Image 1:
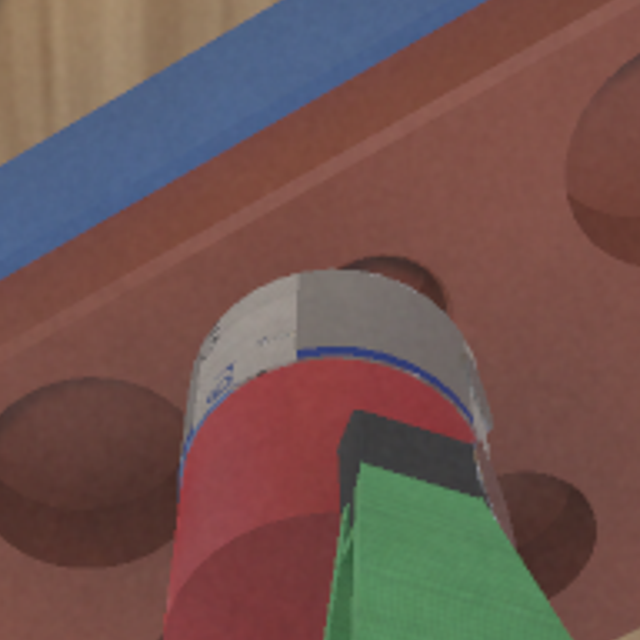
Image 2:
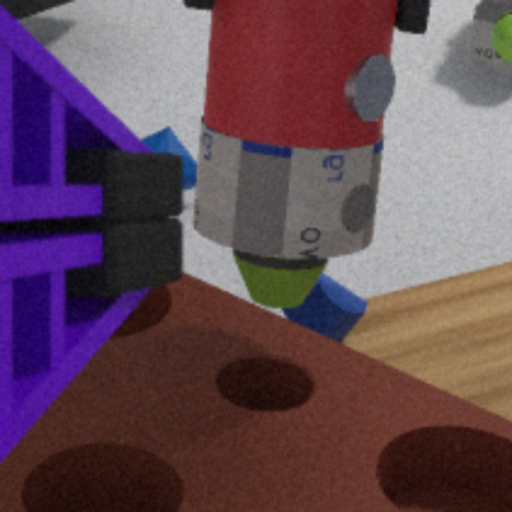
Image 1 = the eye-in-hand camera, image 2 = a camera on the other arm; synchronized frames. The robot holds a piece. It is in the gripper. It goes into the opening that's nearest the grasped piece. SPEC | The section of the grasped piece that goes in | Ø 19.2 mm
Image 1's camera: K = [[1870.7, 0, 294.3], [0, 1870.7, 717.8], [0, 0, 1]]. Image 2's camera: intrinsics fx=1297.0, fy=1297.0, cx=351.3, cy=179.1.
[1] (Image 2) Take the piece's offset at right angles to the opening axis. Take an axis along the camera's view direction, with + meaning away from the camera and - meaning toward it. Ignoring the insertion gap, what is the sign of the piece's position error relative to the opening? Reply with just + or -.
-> +
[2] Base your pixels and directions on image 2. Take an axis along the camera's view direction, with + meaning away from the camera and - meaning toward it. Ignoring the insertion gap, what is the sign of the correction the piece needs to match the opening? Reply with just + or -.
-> -
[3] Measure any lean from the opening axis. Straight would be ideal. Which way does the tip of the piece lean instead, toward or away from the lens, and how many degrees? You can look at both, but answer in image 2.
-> Toward the lens, 9.9°
